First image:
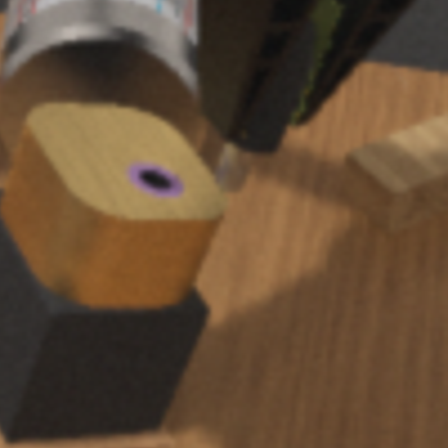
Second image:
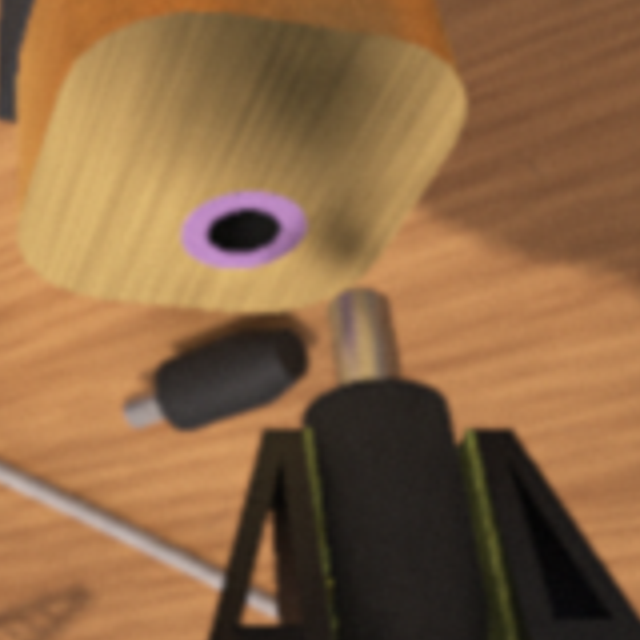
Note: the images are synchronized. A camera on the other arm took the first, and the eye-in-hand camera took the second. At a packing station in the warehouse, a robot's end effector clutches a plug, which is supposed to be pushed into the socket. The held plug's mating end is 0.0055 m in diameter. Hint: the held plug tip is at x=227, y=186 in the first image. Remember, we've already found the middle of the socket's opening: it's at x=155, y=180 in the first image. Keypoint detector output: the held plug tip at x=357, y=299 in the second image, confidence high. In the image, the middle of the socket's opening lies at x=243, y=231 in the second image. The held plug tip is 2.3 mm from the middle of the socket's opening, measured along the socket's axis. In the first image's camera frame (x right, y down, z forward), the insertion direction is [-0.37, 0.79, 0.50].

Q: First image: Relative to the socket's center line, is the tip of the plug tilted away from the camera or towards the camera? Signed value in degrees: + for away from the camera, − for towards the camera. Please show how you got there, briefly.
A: If it were straight, the plug would be seen about 62° from end-on
It's seen about 60° from end-on
Its back end leans 62 - 60 = 2° towards the camera, so its tip points away from the camera
Final answer: 2
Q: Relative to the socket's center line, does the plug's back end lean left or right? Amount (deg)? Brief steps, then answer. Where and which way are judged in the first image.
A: Tip at x=227, y=186
10 mm back along its center line: x=245, y=139
If it were straight, that would be at x=247, y=139
The difference has a component of 1.6 px left
At about 5.87 px/mm, that's 1.6 / 5.87 = 0.3 mm
Its back end leans asin(0.3 / 10) = 2° that way, so its tip points right
Final answer: 2° left
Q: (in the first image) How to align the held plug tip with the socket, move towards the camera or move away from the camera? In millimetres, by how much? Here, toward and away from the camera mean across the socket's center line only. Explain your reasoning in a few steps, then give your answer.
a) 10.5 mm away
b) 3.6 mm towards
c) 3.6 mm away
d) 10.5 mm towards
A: The first image: tip at x=227, y=186, socket at x=155, y=180
The second image: tip at x=357, y=299, socket at x=243, y=231
Let g be the gap along the axis, d the offset away from the first image's camera, and s the offset to the right in the first image
s ≈ 11.8 mm
In the first image it looks 3.6 mm out along the axis: 0.88 g + 0.48 d - 0.01 s = 3.6
In the second image it looks 8.8 mm across the axis (right is positive): 0.88 d + 0.48 s = 8.8
Solving: g = 2.3 mm, d = 3.6 mm
Final answer: b
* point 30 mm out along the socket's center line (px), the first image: x=216, y=30
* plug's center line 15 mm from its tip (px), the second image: x=382, y=463
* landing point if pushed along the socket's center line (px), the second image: x=352, y=277
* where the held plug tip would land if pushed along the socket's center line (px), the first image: x=222, y=197
